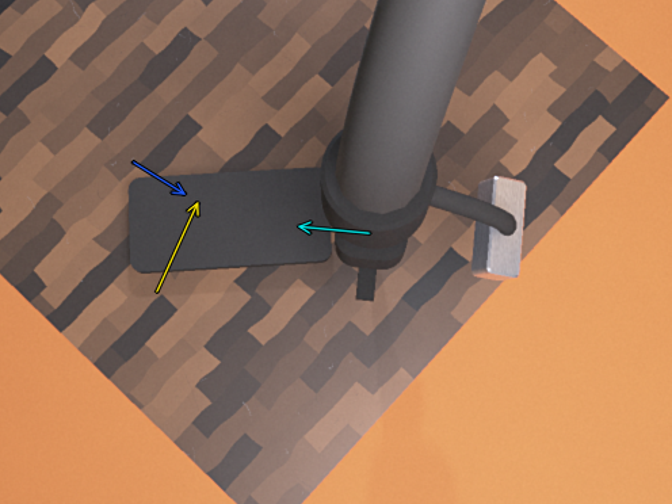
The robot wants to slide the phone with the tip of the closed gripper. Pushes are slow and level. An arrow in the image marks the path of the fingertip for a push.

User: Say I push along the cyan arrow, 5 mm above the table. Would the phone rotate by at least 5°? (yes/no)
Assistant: no
